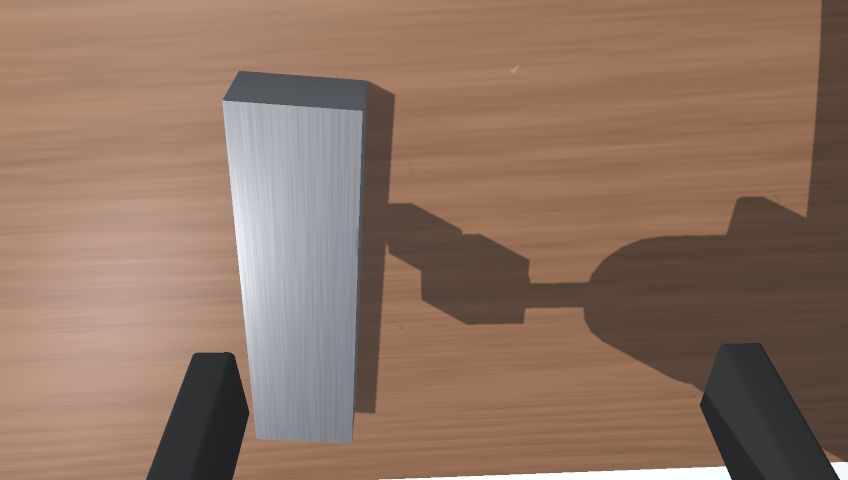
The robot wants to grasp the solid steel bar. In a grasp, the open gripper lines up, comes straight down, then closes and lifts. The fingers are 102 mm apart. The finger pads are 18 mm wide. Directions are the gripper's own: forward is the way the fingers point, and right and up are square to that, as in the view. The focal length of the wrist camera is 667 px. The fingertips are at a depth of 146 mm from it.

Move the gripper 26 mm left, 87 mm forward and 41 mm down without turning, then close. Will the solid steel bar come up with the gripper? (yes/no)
yes

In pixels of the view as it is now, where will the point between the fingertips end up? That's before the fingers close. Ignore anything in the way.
[383, 276]

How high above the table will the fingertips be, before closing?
7 mm
